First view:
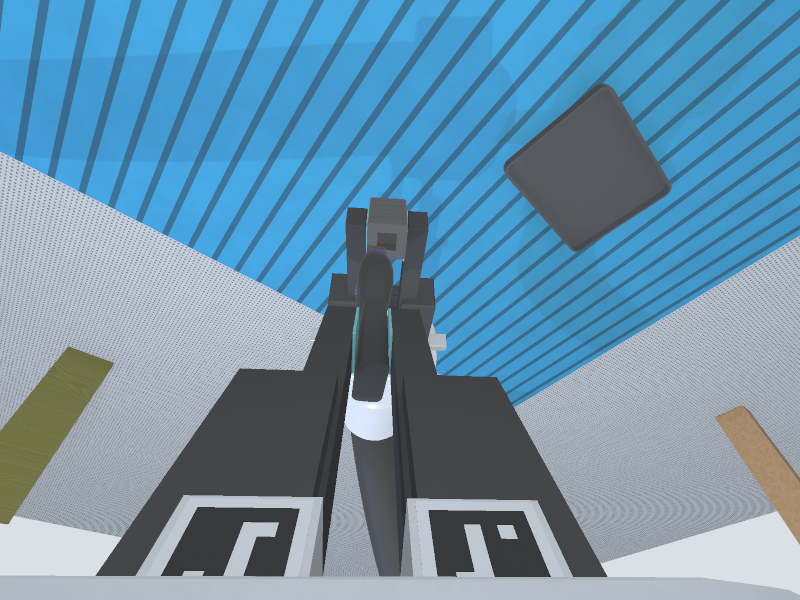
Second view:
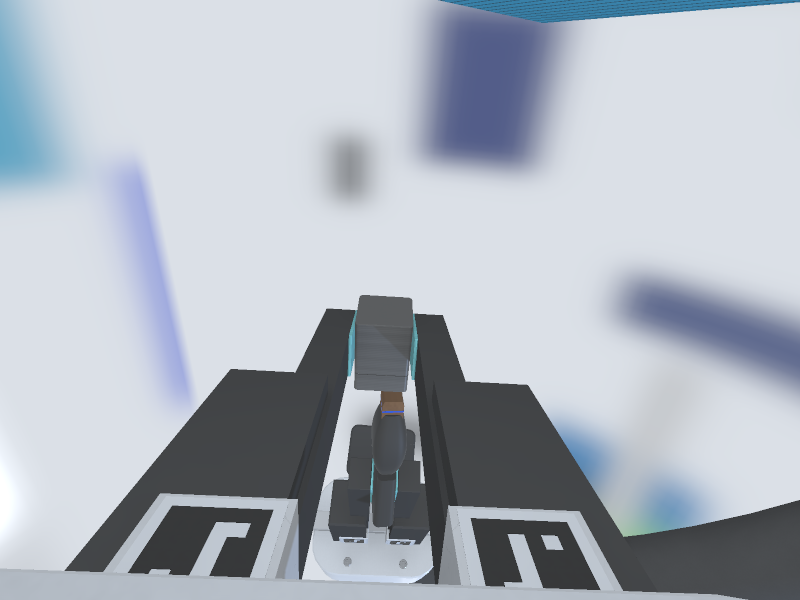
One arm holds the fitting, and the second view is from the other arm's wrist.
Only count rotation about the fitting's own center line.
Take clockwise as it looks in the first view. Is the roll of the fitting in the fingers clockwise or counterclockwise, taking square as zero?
clockwise
